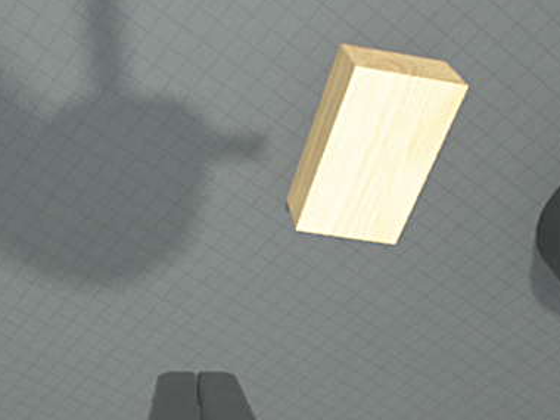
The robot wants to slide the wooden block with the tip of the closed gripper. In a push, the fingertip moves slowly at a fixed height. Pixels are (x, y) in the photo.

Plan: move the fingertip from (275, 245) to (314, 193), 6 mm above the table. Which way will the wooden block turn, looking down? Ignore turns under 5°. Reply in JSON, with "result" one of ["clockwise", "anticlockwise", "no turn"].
{"result": "no turn"}
